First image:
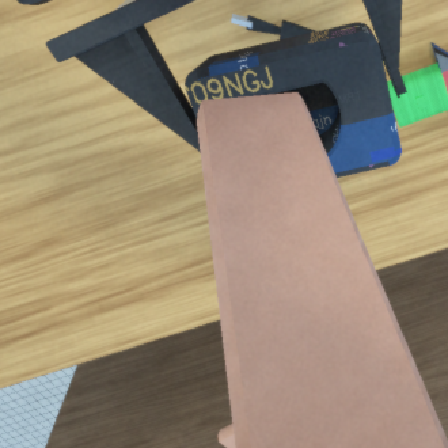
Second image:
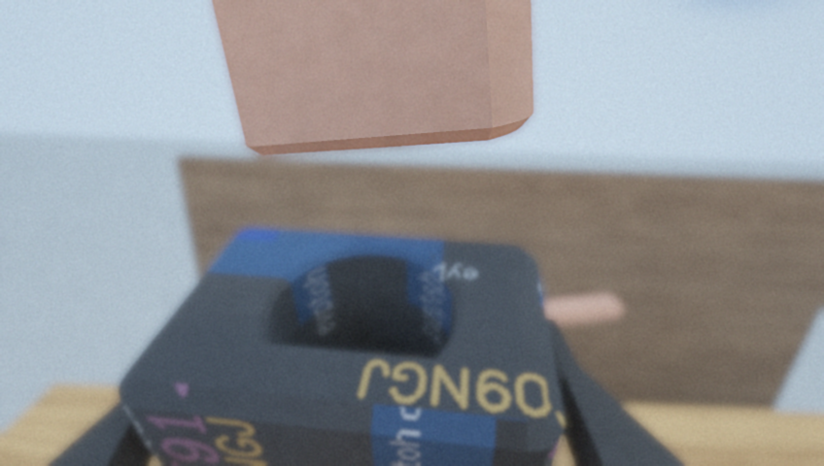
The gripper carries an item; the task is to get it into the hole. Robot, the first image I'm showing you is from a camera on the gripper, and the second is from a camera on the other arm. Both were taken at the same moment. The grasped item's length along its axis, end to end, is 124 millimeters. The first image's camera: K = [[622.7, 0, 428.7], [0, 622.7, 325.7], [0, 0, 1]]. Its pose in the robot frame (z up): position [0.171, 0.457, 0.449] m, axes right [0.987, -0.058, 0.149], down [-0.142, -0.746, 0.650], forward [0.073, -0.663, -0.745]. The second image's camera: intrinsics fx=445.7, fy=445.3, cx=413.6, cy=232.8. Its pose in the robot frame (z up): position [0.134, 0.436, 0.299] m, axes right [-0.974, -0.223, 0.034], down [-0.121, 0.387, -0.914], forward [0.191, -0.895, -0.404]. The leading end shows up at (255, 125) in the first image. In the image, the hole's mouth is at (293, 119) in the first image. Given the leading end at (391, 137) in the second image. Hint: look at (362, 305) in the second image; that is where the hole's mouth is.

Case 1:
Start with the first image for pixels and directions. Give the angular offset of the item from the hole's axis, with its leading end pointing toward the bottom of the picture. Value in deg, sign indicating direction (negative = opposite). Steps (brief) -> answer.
Leading end at (255, 125)
50 mm back along its center line: (283, 231)
If it were straight, that would be at (227, 185)
The difference has a component of 52.7 px toward the bottom of the picture
At about 4.96 px/mm, that's 52.7 / 4.96 = 10.6 mm
Its tail end leans asin(10.6 / 50) = 12° that way, so its leading end points toward the top of the picture
So: -12

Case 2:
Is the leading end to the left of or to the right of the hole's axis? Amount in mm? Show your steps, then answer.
Leading end at (255, 125), hole at (293, 119)
Gap along the axis ≈ 29.9 mm
Pushed straight in, it lands at (265, 102)
Its miss has a component of 26.3 px to the left
Scale that way ≈ 3.39 px/mm
Offset = 26.3 / 3.39 = 7.8 mm
So: Left, 7.8 mm

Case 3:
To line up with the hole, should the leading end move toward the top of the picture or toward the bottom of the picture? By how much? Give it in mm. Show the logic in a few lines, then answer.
Leading end at (255, 125), hole at (293, 119)
Gap along the axis ≈ 29.9 mm
Pushed straight in, it lands at (265, 102)
Its miss has a component of 17.9 px toward the top of the picture
Scale that way ≈ 3.47 px/mm
Offset = 17.9 / 3.47 = 5.2 mm
So: Down, 5.2 mm

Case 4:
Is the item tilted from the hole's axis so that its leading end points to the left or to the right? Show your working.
Leading end at (255, 125)
50 mm back along its center line: (283, 231)
If it were straight, that would be at (227, 185)
The difference has a component of 47.5 px to the right
At about 5.26 px/mm, that's 47.5 / 5.26 = 9.0 mm
Its tail end leans asin(9.0 / 50) = 10° that way, so its leading end points to the left
So: Left

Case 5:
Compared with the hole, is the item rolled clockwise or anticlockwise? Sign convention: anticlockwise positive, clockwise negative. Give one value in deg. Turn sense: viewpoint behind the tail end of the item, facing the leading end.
-10

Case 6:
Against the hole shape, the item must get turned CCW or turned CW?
CCW
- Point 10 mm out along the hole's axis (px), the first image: (292, 126)
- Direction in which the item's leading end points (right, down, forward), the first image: [-0.31, -0.65, 0.69]
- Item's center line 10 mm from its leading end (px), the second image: (378, 30)
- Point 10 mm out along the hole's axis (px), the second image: (357, 252)
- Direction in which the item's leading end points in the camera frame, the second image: [0.11, 0.94, 0.33]
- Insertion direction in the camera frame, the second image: [0.01, 0.83, 0.56]
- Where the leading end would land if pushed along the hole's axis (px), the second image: (399, 341)
